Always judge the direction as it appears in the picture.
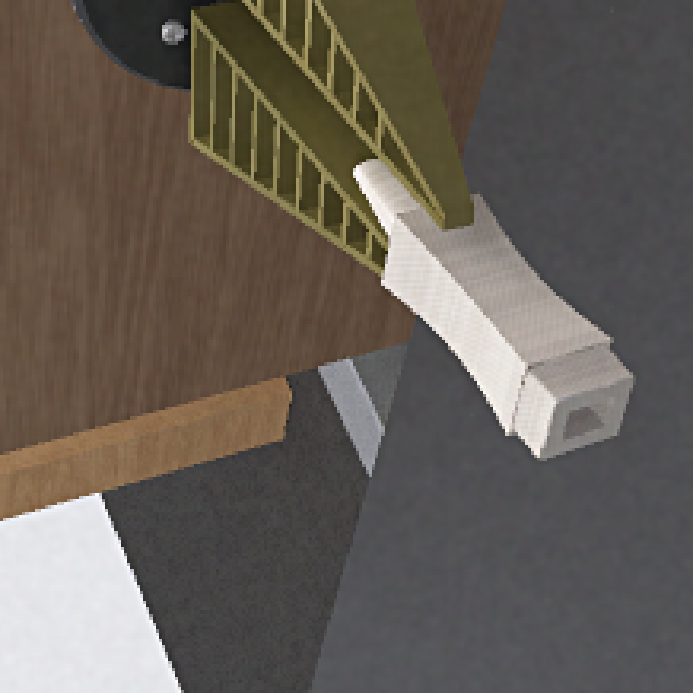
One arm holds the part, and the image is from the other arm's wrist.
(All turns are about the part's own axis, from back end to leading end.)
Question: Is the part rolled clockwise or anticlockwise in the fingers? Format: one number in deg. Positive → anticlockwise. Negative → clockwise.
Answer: -5
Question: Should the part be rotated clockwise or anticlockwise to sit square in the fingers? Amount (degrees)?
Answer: anticlockwise, 5 deg
